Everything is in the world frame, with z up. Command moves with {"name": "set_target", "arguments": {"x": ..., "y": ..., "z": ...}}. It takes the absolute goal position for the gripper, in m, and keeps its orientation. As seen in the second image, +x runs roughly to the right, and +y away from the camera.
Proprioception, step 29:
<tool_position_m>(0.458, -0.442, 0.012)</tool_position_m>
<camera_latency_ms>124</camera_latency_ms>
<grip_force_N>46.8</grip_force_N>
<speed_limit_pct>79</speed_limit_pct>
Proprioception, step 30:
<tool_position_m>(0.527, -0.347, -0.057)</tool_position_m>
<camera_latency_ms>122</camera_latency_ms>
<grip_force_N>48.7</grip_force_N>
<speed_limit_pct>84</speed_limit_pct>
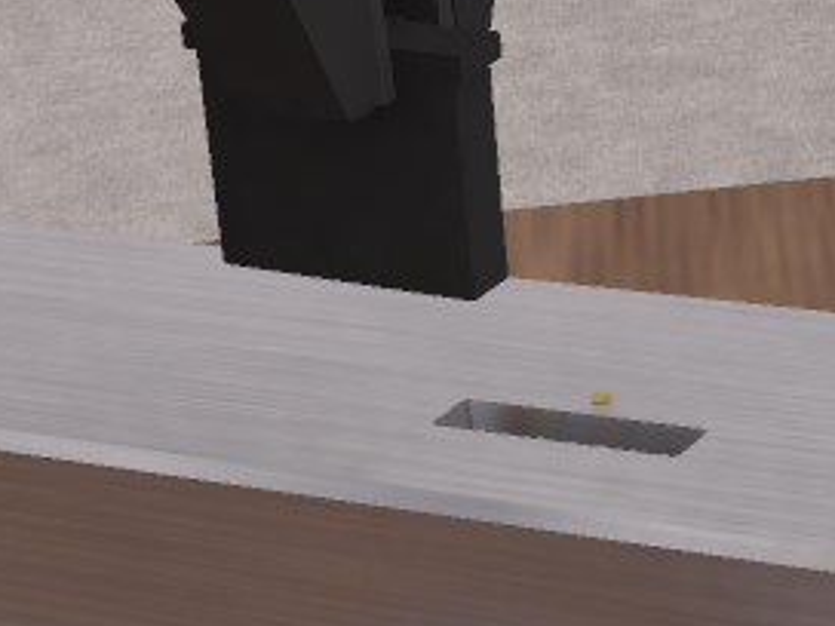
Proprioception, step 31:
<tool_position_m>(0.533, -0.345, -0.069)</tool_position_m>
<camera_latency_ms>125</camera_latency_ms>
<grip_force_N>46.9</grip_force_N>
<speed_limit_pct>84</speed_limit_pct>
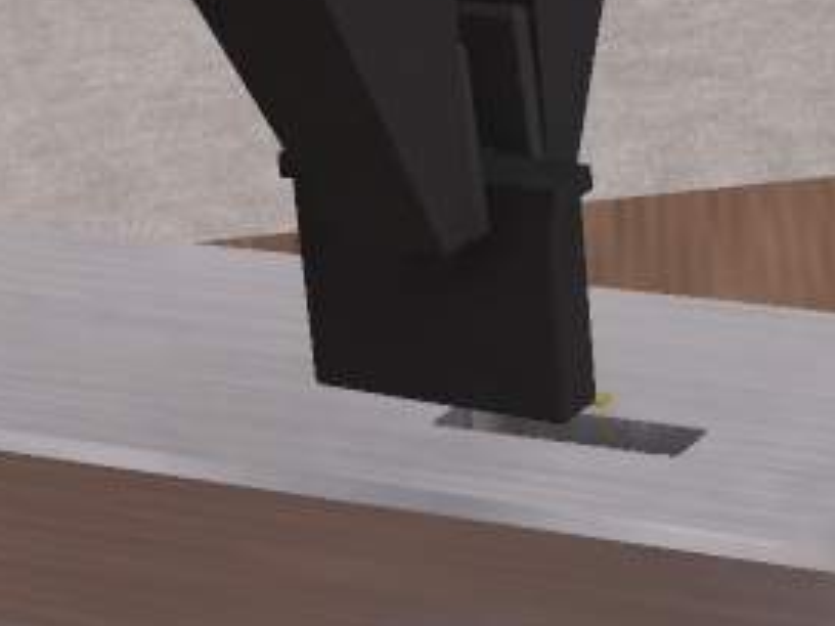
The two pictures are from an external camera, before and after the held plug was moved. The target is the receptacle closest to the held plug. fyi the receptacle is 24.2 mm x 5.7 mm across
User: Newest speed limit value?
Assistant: 84%

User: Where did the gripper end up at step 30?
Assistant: (0.527, -0.347, -0.057)

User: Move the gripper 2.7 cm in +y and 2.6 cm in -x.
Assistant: {"name": "set_target", "arguments": {"x": 0.507, "y": -0.318, "z": -0.069}}
